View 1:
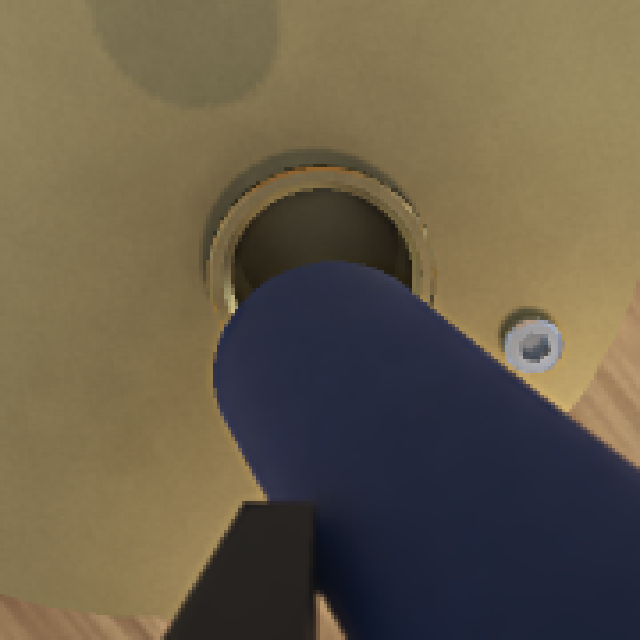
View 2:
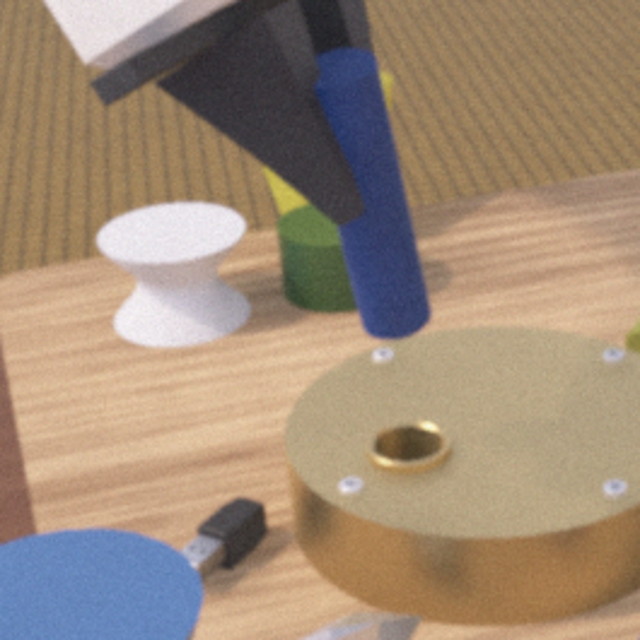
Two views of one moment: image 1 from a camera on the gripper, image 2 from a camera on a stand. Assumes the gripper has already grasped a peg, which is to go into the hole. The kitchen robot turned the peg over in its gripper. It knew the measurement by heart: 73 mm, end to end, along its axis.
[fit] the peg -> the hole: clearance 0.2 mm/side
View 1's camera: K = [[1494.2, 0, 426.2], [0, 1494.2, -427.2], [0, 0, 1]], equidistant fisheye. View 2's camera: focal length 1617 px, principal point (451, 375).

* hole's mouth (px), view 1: (322, 277)
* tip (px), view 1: (329, 370)
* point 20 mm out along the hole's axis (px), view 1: (327, 314)
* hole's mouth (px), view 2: (408, 441)
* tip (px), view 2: (396, 318)
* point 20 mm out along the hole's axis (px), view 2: (404, 375)
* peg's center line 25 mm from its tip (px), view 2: (378, 238)
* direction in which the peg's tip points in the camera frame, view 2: [0.16, 0.77, 0.62]
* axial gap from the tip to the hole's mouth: 36 mm
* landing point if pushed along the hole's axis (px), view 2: (404, 440)
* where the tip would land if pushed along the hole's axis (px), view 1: (319, 290)
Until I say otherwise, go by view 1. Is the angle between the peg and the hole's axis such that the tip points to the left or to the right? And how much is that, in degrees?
left, 12°
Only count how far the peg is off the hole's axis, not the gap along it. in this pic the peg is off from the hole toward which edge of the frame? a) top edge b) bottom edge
b
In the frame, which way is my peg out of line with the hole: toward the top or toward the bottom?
bottom
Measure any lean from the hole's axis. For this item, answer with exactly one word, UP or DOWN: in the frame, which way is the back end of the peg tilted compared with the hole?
DOWN
